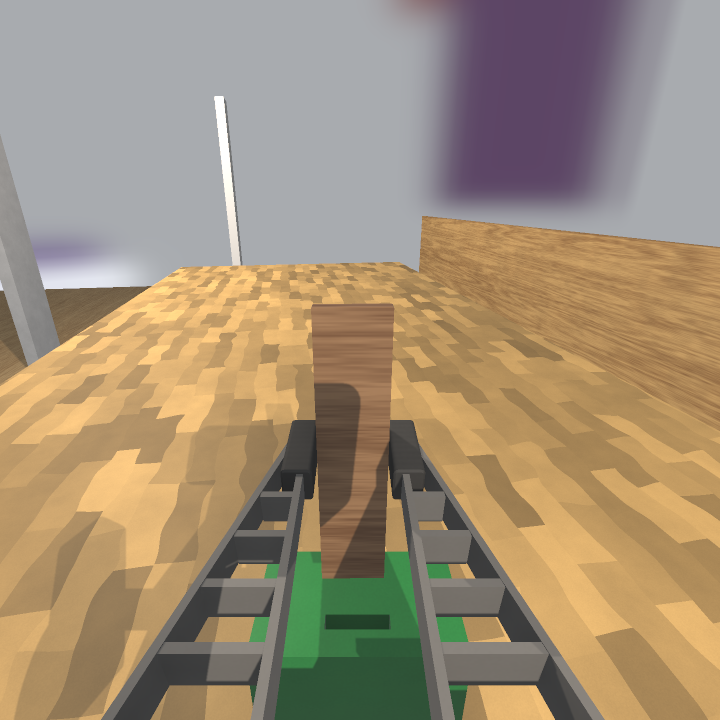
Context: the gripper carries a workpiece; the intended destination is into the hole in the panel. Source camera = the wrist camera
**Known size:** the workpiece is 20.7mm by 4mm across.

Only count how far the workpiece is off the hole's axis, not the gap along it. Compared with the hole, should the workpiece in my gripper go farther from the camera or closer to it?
It should go closer to the camera.

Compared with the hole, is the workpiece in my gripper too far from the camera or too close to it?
It's too far from the camera.

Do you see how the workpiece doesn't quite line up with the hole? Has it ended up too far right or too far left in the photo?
It's ended up too far left.
